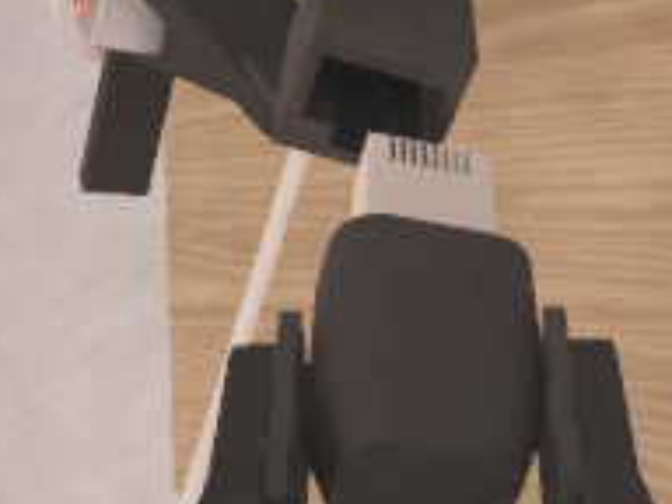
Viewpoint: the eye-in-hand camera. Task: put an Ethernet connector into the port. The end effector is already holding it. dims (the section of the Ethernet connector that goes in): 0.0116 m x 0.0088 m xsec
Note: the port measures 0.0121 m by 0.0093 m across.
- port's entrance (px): (373, 104)
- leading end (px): (421, 169)
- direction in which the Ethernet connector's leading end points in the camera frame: [-0.03, -0.56, 0.83]
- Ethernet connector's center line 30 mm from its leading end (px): (424, 417)
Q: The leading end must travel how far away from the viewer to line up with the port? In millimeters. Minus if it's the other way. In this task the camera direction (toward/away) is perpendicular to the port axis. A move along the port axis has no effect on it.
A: -6
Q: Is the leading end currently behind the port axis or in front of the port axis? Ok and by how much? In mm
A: behind, 6 mm
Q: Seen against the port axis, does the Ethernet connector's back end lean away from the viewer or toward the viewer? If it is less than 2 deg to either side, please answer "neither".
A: away
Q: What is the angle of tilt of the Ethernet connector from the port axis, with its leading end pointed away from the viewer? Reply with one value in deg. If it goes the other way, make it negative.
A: -5.0
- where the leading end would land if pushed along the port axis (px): (420, 155)
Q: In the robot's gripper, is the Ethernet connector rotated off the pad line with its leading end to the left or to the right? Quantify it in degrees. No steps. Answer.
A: 0.0 deg
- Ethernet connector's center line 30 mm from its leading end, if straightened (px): (429, 392)
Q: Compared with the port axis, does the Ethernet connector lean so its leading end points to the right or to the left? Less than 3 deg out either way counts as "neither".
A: neither
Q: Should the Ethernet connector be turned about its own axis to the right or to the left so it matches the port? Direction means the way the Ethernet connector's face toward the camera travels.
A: right
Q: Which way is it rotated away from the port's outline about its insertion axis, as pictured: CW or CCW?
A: CCW
